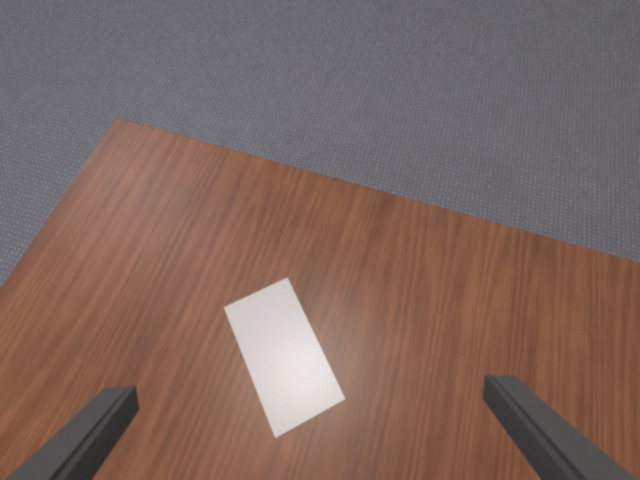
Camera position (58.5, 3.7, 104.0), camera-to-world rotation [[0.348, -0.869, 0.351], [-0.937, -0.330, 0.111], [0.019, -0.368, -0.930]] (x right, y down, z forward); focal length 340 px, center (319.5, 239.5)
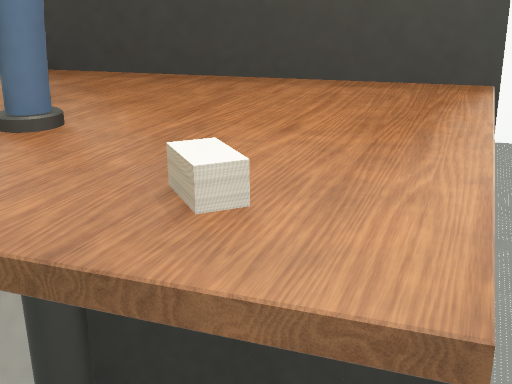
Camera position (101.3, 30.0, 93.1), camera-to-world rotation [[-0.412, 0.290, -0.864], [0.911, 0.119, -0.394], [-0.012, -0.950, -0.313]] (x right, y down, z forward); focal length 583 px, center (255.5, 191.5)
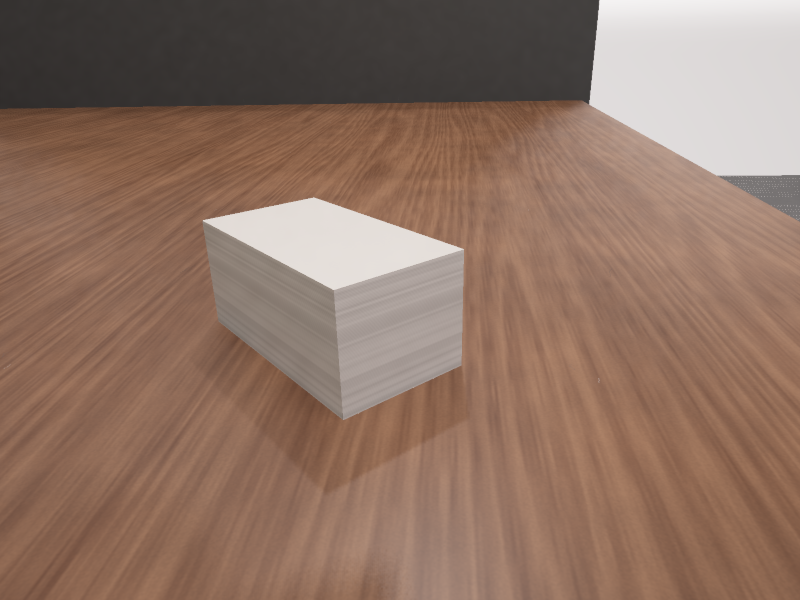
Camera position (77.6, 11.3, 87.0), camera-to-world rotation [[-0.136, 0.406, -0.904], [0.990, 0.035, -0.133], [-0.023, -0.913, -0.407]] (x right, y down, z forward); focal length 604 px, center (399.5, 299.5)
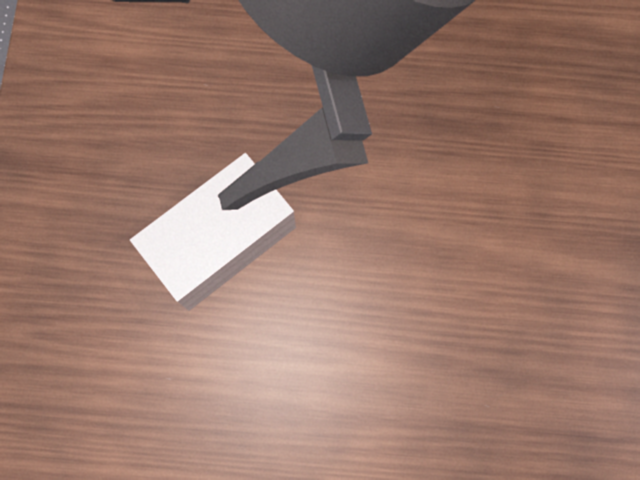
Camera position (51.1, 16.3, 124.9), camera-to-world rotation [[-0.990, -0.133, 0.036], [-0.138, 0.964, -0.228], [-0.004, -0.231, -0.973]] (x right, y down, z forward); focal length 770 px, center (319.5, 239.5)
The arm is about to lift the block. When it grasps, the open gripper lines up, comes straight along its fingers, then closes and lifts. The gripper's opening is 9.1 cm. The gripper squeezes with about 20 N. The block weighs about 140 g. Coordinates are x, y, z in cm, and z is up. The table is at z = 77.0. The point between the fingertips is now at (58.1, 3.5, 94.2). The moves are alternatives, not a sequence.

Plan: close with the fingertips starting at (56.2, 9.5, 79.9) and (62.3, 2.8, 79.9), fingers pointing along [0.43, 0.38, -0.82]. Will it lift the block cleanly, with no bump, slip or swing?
Yes.

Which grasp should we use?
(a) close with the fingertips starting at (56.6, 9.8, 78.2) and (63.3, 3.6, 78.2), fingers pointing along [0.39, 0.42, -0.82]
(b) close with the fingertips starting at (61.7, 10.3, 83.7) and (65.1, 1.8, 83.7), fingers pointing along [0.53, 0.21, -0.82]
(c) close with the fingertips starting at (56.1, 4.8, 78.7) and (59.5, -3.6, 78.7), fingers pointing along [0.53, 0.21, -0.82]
(a)

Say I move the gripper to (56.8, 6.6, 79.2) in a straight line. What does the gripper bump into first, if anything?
The block

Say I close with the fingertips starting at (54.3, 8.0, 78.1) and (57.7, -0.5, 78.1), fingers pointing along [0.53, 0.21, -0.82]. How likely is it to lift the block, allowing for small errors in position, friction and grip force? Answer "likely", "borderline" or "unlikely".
unlikely

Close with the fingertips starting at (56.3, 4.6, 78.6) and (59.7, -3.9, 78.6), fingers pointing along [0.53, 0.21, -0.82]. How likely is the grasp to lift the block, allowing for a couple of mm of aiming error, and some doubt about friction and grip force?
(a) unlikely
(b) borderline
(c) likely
a

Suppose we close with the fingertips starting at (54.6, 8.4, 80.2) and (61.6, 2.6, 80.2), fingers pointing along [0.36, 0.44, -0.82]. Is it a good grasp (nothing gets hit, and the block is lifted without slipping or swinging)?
Yes

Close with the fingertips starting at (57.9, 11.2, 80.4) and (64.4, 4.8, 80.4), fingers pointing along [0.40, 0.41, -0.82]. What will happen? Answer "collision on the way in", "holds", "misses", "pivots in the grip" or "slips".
holds

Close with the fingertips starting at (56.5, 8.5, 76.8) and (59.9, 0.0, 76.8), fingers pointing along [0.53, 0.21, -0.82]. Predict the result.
A finger hits the table on the way in.

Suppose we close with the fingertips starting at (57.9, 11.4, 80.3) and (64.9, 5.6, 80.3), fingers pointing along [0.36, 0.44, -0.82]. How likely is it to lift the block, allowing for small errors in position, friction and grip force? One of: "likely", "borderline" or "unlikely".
likely

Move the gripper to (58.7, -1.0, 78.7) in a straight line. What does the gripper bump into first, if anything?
The block

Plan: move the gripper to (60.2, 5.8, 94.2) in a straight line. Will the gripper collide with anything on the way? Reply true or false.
false
